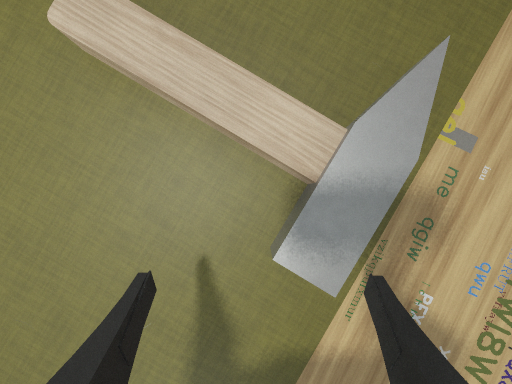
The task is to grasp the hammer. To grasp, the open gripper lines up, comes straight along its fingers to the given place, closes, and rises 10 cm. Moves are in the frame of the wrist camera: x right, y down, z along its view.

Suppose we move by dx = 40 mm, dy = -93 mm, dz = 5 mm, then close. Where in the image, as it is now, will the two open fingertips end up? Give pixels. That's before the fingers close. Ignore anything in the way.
[260, 37] and [464, 37]

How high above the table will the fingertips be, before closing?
42 mm

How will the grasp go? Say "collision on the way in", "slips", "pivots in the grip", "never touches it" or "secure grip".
never touches it
